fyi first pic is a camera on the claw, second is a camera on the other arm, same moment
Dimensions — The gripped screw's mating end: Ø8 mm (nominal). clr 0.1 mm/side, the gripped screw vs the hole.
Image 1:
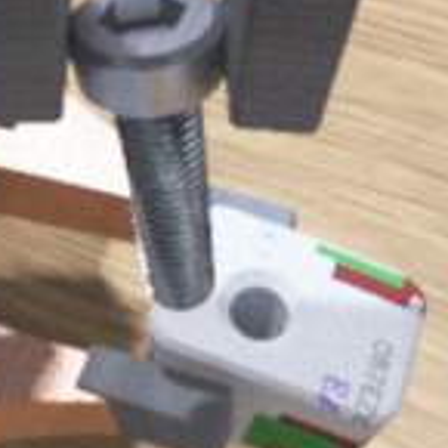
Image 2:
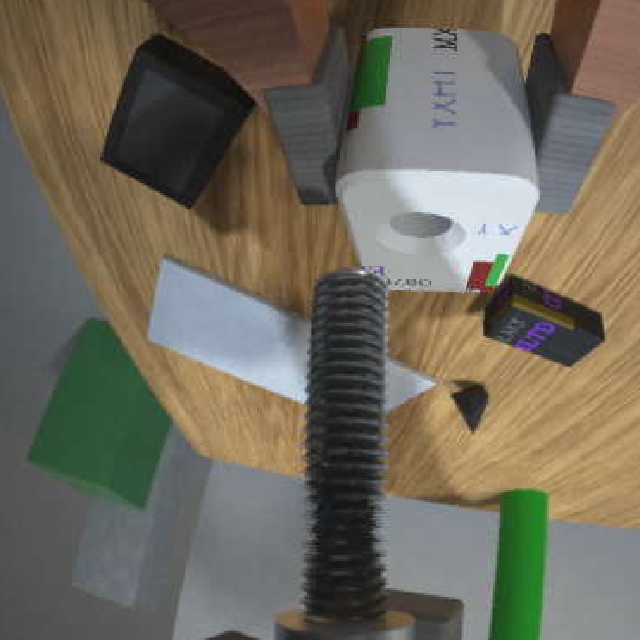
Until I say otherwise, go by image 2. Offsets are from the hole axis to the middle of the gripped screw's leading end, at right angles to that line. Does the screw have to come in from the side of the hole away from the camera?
No
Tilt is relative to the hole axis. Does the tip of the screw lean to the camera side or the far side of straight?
It leans to the far side, by 10°.
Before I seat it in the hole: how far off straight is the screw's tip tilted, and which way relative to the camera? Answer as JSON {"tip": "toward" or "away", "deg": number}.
{"tip": "away", "deg": 10}
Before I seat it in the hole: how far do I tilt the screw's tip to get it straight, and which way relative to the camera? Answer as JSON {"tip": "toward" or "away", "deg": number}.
{"tip": "toward", "deg": 10}
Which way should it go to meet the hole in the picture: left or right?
Right
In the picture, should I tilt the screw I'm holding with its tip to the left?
No
